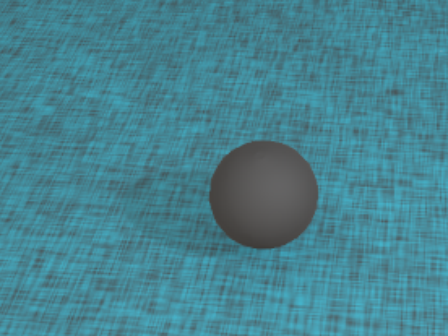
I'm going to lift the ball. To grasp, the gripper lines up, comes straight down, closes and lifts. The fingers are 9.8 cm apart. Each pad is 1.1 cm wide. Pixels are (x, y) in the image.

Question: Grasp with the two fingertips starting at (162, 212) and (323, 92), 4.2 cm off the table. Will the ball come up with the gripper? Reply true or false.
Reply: false
